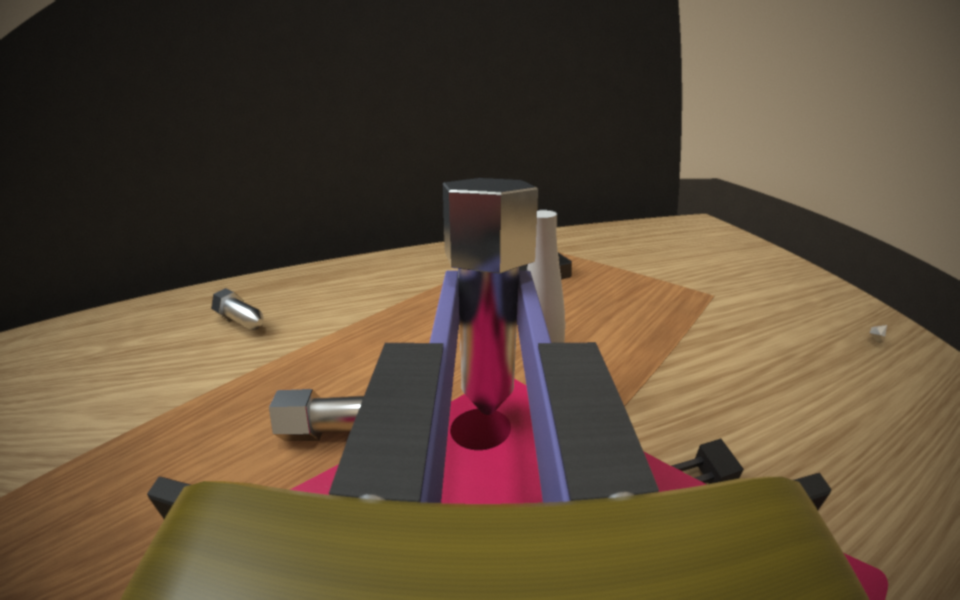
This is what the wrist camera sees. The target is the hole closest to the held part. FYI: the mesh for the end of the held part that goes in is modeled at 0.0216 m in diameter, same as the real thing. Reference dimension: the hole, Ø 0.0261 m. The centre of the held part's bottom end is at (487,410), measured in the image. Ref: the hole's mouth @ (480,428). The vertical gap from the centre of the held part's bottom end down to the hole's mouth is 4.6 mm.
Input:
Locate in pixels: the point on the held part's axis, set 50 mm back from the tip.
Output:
(488,304)

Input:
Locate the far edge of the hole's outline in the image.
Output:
(478,408)

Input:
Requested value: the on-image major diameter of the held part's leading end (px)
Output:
15 px

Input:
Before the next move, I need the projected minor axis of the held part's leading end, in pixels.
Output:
9 px

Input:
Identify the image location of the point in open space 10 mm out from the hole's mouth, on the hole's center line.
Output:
(478,411)

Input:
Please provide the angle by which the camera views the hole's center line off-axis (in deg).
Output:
46 degrees

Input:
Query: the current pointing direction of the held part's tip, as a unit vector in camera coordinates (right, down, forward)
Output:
[0.00, 0.91, 0.42]

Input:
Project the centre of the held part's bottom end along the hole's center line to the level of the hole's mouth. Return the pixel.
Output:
(488,417)

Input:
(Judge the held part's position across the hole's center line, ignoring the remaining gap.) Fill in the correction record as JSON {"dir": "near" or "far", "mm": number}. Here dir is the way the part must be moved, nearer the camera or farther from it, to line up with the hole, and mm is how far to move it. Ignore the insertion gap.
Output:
{"dir": "near", "mm": 6.1}

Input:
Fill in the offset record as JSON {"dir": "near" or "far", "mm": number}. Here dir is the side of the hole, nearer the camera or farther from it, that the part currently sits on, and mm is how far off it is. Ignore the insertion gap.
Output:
{"dir": "far", "mm": 6.1}

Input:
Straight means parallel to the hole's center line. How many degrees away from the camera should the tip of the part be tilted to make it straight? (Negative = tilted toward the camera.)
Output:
2°

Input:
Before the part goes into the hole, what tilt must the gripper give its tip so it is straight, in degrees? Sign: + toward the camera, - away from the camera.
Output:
-2°

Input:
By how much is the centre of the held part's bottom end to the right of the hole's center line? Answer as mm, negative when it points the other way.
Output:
3.7
